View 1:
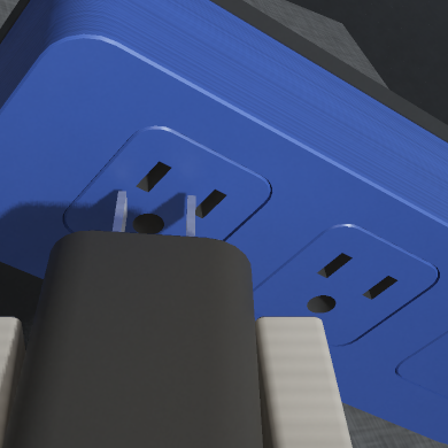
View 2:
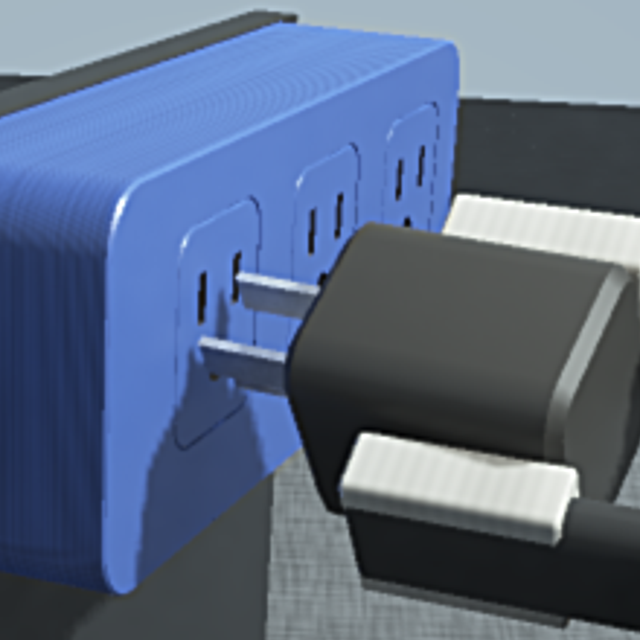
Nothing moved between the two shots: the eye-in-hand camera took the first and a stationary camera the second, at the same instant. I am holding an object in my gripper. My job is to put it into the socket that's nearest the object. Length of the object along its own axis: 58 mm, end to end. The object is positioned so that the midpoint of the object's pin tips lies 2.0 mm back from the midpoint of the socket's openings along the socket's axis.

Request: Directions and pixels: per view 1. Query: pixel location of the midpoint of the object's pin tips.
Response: (156, 224)
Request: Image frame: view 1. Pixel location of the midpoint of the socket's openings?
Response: (165, 206)
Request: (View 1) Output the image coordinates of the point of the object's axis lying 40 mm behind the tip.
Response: (138, 432)
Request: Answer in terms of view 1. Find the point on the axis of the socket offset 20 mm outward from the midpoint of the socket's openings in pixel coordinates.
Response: (169, 297)
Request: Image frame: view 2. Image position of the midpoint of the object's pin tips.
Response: (230, 345)
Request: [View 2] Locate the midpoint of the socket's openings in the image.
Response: (218, 322)
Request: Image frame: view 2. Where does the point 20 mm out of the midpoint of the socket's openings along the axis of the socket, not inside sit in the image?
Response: (347, 342)
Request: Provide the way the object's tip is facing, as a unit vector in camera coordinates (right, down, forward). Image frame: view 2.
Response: [-0.89, -0.22, 0.41]
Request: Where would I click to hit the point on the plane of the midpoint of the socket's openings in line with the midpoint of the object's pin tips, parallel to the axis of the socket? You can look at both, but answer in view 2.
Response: (217, 343)
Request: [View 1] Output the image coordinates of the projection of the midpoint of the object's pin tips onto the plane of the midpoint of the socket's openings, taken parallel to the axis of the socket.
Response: (156, 216)
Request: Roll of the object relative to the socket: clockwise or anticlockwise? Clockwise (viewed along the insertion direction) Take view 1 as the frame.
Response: Anticlockwise
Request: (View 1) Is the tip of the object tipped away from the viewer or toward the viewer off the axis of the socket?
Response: Away
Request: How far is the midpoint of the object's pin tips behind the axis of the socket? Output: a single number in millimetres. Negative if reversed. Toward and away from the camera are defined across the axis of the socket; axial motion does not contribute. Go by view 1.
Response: 2.6
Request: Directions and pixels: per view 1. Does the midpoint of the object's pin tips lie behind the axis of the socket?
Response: Yes
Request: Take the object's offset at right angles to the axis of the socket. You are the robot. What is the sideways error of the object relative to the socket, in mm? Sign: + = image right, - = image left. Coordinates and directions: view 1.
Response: -1.9 mm
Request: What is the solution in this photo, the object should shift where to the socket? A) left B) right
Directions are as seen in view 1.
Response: B
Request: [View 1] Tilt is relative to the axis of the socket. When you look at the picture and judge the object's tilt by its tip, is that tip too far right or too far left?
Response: The tip is too far right.
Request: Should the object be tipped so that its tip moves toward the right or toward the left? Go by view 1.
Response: Its tip should move toward the left.
